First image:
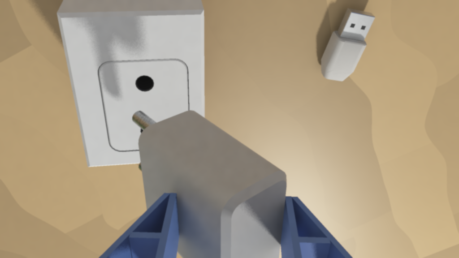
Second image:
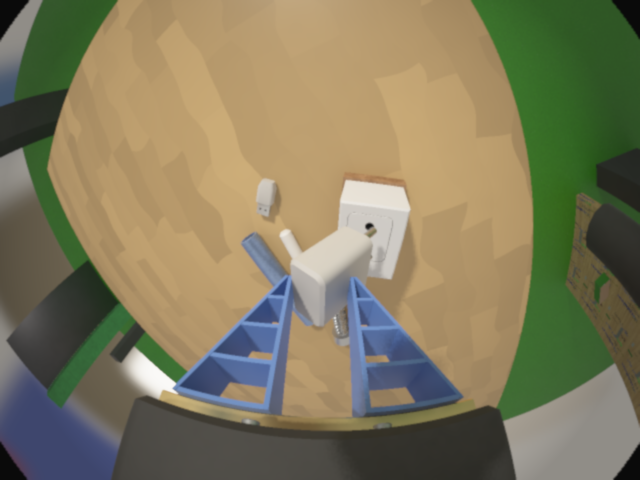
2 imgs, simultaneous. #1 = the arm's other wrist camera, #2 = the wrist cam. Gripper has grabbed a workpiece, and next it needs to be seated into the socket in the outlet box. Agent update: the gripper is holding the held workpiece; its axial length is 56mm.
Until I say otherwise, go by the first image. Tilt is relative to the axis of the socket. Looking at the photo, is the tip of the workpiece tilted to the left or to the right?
To the left.
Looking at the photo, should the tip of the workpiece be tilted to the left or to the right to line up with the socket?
To the right.
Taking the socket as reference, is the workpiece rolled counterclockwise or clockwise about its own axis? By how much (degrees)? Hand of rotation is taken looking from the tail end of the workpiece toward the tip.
Counterclockwise, 1 degree
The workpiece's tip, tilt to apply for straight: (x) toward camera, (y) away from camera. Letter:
x
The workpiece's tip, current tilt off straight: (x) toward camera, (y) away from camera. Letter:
y
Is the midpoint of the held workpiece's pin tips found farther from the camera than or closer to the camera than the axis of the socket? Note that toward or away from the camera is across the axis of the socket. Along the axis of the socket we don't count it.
Farther
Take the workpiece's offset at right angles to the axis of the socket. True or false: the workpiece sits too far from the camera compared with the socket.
True
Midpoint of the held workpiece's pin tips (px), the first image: (140, 141)
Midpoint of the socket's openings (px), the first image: (146, 108)
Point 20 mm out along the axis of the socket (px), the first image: (146, 141)
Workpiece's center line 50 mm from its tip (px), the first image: (240, 228)
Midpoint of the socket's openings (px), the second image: (367, 239)
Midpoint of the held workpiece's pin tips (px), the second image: (372, 243)
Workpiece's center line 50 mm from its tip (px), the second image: (314, 290)
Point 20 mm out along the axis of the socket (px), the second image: (366, 257)
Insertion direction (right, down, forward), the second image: [0.19, -0.56, 0.81]
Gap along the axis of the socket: 12.1 mm
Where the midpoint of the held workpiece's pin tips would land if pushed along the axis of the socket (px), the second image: (372, 232)
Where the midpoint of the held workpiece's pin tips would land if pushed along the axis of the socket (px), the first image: (141, 121)
